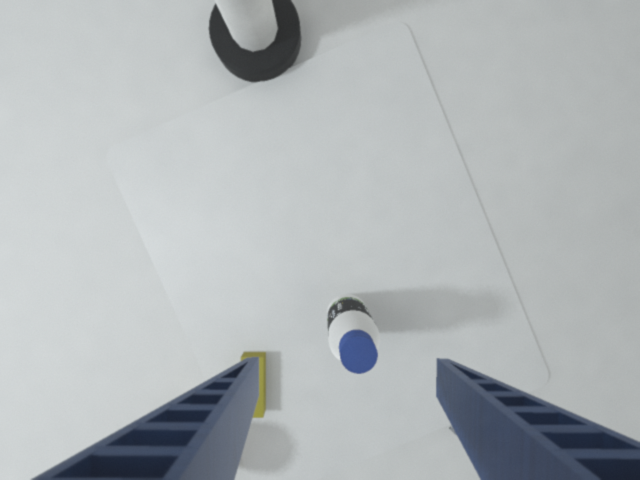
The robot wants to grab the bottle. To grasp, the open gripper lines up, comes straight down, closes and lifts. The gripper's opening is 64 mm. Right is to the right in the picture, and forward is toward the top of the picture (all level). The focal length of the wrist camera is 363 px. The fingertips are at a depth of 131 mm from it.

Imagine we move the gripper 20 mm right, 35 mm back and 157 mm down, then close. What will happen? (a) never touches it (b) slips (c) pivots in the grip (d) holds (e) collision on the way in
d

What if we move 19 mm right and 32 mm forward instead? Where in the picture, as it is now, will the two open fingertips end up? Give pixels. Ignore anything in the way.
(310, 287) and (489, 289)

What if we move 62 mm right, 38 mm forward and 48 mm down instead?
(402, 258) and (533, 259)
